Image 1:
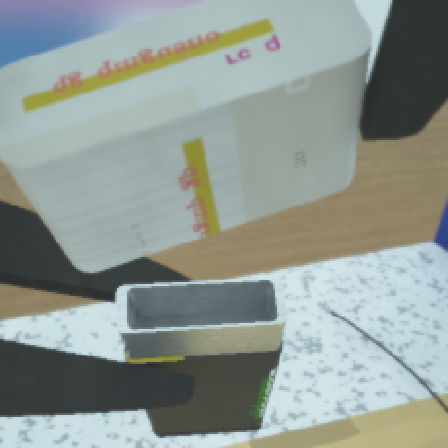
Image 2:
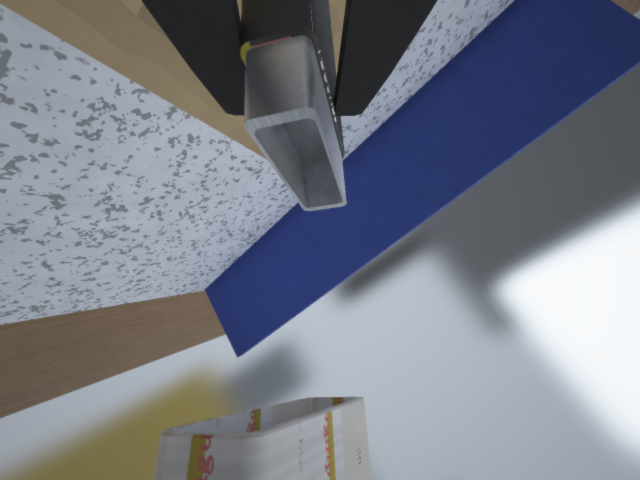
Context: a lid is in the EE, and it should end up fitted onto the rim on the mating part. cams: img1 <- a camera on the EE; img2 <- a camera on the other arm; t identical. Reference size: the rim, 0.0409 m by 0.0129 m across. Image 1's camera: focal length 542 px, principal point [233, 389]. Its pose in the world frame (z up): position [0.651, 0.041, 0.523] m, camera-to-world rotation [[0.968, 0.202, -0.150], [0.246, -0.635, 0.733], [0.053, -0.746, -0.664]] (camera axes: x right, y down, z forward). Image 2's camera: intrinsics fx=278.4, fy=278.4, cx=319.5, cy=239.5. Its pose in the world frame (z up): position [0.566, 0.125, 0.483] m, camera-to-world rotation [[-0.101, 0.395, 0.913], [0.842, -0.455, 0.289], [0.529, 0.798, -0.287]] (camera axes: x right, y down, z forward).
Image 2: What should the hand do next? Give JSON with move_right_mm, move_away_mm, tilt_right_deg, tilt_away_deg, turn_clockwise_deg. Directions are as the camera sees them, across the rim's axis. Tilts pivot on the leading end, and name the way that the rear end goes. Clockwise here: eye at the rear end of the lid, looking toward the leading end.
{"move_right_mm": 5.9, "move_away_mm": -2.7, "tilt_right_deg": 1, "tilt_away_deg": 8, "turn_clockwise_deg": 13}
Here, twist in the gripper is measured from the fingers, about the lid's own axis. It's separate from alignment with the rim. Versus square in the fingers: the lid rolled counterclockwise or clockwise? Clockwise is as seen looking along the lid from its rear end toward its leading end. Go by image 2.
Counterclockwise
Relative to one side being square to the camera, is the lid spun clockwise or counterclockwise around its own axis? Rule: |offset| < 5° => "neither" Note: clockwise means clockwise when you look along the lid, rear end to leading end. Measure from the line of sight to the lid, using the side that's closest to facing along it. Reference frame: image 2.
Counterclockwise
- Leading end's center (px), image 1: [203, 190]
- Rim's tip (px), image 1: [201, 304]
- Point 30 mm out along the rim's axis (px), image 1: [198, 227]
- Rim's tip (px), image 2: [308, 175]
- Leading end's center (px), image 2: [290, 409]
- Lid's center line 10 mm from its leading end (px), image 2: [290, 476]
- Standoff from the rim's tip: 47.9 mm
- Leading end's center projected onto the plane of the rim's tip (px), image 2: [283, 181]
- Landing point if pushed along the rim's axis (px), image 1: [207, 328]
